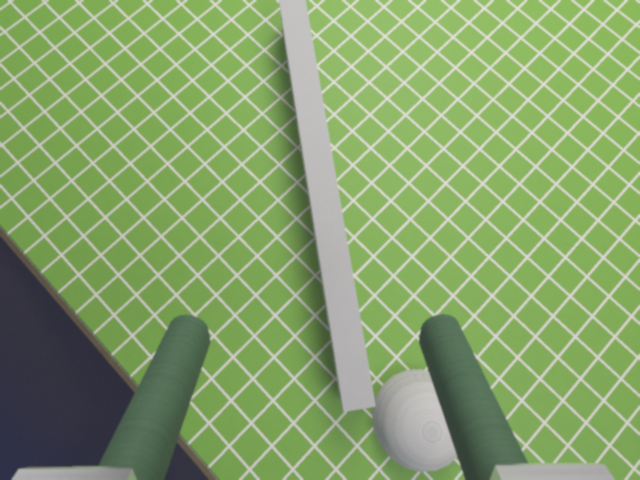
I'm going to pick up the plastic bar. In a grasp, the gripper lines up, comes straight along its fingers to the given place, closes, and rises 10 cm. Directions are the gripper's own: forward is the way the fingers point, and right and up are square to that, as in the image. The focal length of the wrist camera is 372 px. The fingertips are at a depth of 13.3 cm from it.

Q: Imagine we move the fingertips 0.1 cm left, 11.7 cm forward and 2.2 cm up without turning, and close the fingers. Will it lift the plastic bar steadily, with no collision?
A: No.

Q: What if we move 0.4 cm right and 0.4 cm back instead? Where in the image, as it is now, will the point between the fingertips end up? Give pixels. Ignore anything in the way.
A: (326, 341)

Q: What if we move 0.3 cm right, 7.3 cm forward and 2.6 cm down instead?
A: (320, 277)

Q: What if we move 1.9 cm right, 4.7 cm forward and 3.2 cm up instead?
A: (360, 199)

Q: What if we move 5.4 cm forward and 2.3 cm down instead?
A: (315, 293)

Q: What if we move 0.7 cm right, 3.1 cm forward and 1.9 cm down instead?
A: (330, 317)

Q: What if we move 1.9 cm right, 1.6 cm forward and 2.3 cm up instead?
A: (366, 255)

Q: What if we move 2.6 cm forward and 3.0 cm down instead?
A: (314, 342)

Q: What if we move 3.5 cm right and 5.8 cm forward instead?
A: (385, 250)
